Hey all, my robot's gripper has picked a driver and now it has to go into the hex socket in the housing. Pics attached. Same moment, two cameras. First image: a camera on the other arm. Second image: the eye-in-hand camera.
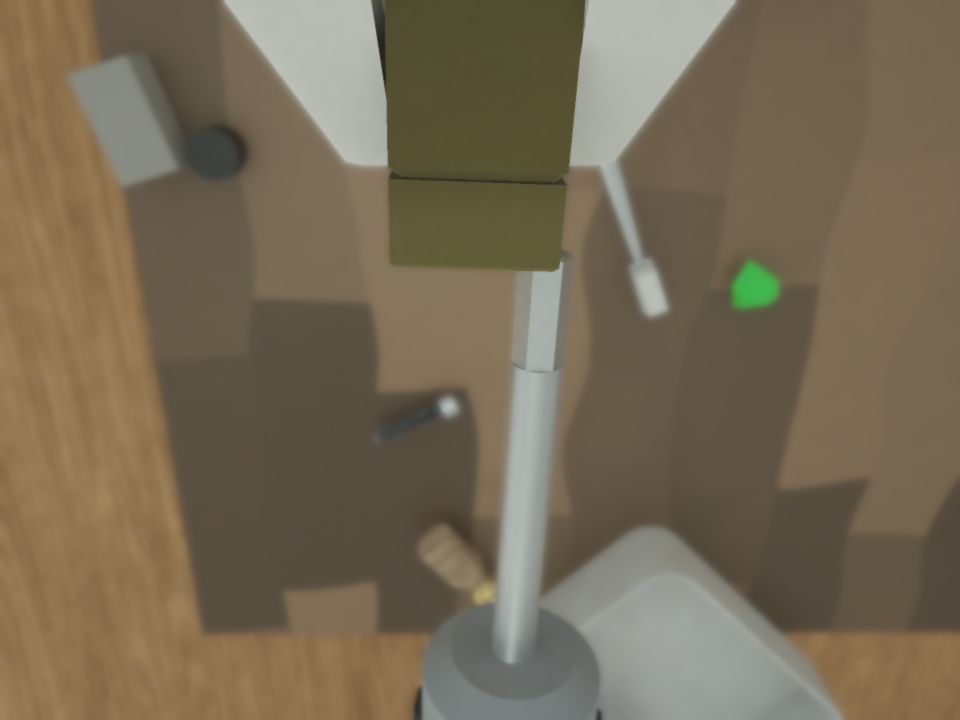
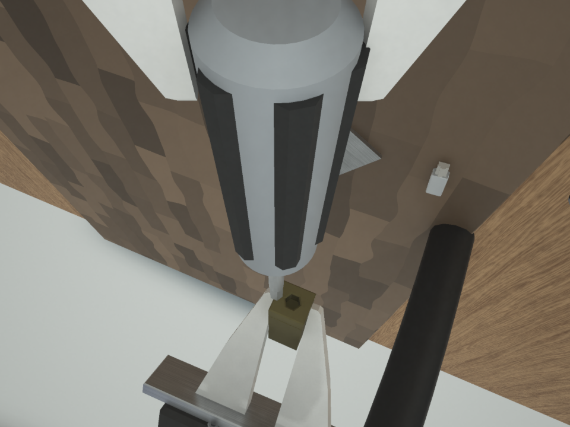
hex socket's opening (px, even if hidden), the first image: [473, 246]
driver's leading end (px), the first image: [546, 251]
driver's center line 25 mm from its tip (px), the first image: [525, 500]
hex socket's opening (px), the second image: [292, 301]
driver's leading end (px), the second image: [276, 294]
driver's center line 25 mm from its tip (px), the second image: [276, 268]
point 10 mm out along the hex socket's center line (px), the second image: [294, 291]
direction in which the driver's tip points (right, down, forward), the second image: [-0.02, 0.46, 0.89]
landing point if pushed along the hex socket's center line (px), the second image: [276, 294]
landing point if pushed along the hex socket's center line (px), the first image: [546, 249]

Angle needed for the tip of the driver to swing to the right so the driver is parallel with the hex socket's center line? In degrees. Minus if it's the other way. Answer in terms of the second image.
-0.6

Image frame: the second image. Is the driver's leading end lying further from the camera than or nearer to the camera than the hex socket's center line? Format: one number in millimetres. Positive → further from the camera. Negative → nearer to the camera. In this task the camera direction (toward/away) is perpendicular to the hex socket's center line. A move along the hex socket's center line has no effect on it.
1.8

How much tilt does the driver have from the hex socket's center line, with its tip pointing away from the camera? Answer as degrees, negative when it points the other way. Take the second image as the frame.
2.3

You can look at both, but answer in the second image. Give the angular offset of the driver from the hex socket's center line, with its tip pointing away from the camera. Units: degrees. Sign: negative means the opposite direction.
2.3

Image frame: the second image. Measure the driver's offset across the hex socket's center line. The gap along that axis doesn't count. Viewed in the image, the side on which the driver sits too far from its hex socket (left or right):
Left

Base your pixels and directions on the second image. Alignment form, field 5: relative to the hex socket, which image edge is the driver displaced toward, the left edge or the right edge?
Left edge
